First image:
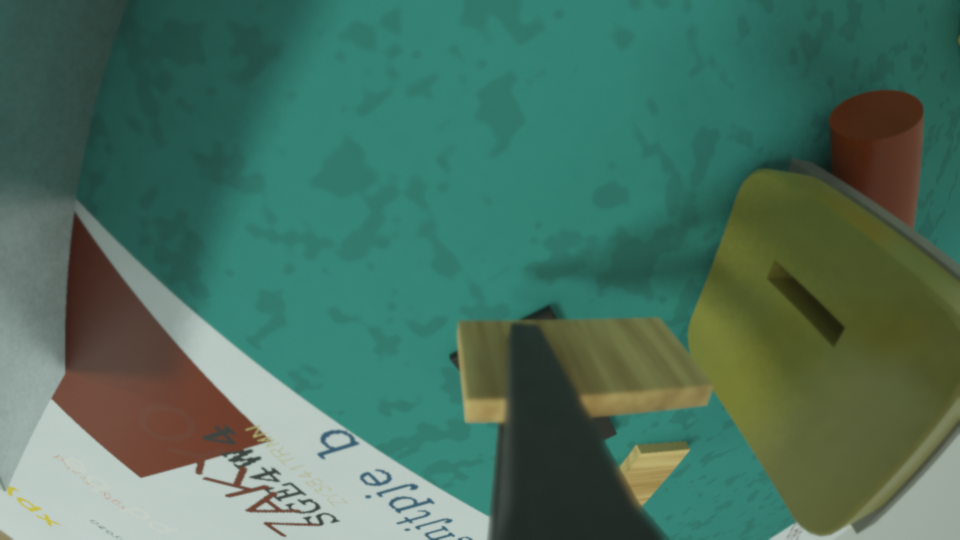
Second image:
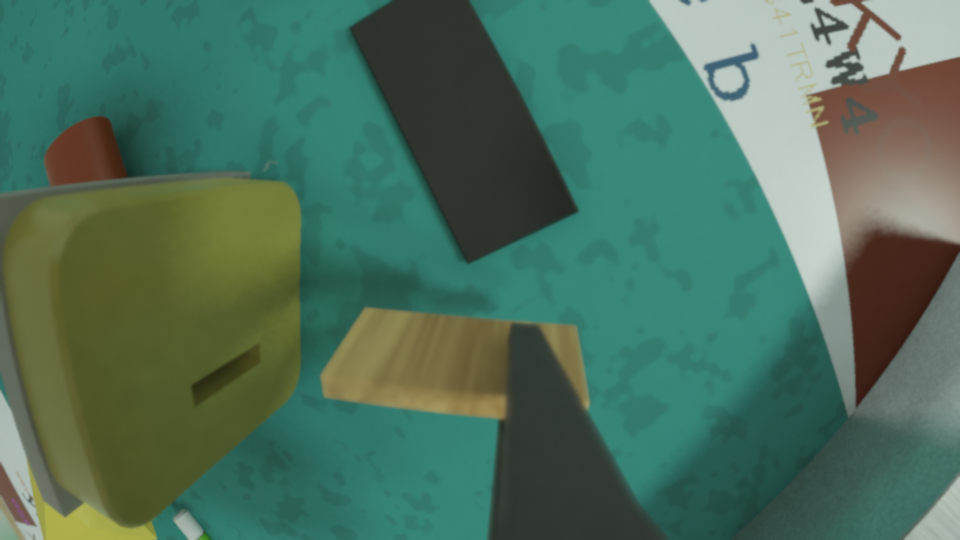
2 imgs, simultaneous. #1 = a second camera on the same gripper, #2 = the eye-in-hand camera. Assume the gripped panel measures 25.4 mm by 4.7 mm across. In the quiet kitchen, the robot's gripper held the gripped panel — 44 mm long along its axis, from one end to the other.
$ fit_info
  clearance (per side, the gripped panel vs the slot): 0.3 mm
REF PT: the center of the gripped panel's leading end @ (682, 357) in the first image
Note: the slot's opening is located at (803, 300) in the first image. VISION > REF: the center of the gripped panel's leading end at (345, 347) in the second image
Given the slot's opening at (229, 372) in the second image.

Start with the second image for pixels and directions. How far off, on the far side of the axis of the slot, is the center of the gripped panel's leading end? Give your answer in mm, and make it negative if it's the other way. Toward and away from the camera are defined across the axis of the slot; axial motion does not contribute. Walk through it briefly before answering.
The second image: leading end at (345, 347), slot at (229, 372)
The first image: leading end at (682, 357), slot at (803, 300)
Let g be the gap along the axis, d the offset away from the second image's camera, and s the offset downward in the second image
s ≈ -10.9 mm
In the second image it looks 20.3 mm out along the axis: 0.82 g + 0.58 d + 0.03 s = 20.3
In the first image it looks 9.9 mm across the axis (down is positive): -0.92 d - 0.38 s = 9.9
Solving: g = 29.6 mm, d = -6.3 mm
Final answer: -6.3
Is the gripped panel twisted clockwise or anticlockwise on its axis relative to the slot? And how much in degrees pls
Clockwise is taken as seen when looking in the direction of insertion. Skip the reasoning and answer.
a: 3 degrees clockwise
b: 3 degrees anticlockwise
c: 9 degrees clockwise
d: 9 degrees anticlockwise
d
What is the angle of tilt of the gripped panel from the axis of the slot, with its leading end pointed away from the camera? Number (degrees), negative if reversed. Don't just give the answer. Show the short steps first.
Leading end at (345, 347)
30 mm back along its center line: (503, 364)
If it were straight, that would be at (501, 376)
The difference has a component of 0.9 px further from the camera
At about 0.55 px/mm, that's 0.9 / 0.55 = 1.6 mm
Its back end leans asin(1.6 / 30) = 3° that way, so its leading end points nearer to the camera
Final answer: -3
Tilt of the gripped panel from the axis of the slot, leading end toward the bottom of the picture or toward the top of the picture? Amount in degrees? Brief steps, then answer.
Leading end at (345, 347)
30 mm back along its center line: (503, 364)
If it were straight, that would be at (501, 376)
The difference has a component of 12.8 px toward the top of the picture
At about 5.5 px/mm, that's 12.8 / 5.5 = 2.3 mm
Its back end leans asin(2.3 / 30) = 4° that way, so its leading end points toward the bottom of the picture
Final answer: Down, 4 degrees
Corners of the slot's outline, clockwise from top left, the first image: (774, 259), (845, 327), (833, 347), (766, 278)
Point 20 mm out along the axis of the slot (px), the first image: (740, 305)
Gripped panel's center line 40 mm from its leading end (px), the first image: (484, 366)
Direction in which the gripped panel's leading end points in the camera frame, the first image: [0.99, 0.01, 0.10]
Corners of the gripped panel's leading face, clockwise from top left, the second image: (364, 307), (365, 326), (323, 396), (319, 374)
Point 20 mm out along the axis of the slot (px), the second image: (304, 393)
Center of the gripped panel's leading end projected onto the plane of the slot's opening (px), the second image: (224, 320)
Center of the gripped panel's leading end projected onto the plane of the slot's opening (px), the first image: (781, 345)
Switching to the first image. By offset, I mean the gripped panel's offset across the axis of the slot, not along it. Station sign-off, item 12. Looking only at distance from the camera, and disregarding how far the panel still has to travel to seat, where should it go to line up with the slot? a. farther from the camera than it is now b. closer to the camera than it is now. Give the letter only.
b
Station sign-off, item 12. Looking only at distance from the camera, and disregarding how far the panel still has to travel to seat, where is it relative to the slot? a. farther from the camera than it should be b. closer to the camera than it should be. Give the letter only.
a
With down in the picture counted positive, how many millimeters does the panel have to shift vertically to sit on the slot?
-9.4 mm
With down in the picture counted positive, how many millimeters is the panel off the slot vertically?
9.4 mm
